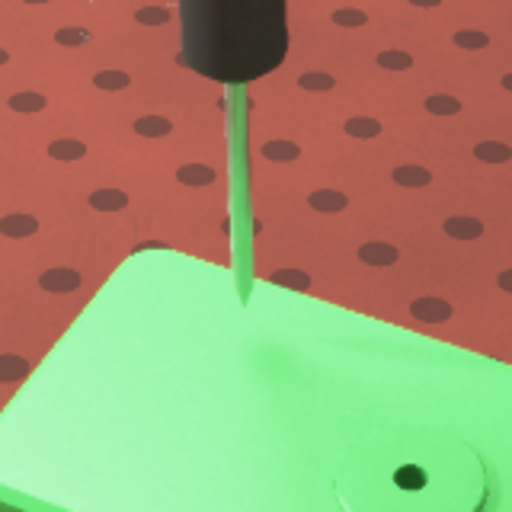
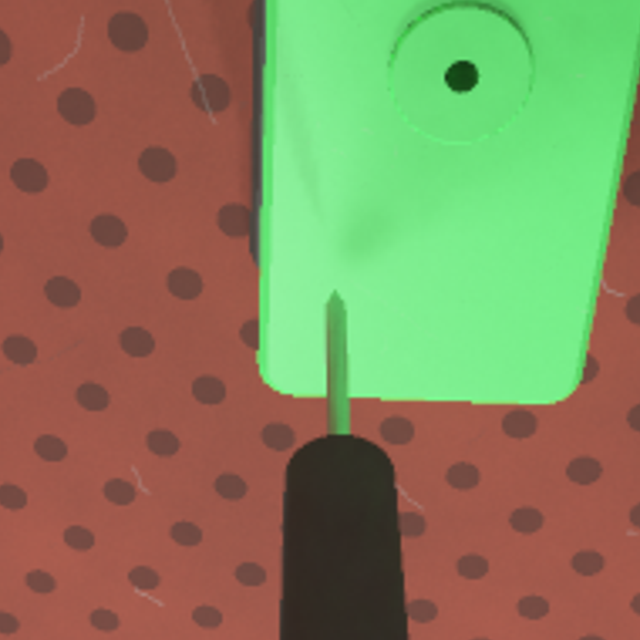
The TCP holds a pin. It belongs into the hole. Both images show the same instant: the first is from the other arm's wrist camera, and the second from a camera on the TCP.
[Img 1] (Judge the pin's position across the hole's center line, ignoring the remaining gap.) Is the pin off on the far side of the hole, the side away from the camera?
Yes

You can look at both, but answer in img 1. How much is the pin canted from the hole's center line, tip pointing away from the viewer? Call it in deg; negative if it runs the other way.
0.0

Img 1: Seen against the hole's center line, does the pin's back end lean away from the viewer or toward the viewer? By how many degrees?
0.0°

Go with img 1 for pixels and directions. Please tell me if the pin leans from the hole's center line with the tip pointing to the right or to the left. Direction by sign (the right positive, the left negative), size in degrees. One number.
0.0
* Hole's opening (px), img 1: [410, 477]
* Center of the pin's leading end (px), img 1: [244, 306]
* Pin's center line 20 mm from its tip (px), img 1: [239, 176]
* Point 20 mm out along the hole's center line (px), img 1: [413, 347]
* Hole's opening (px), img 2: [461, 77]
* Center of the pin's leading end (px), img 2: [335, 291]
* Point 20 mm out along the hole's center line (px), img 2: [479, 147]
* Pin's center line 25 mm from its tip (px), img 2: [338, 405]
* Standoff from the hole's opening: 2.9 mm
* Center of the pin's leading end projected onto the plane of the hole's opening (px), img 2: [334, 280]
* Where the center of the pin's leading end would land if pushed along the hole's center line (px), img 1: [245, 324]

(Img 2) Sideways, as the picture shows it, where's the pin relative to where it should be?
Too far left

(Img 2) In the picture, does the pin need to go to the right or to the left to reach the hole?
It needs to go to the right.
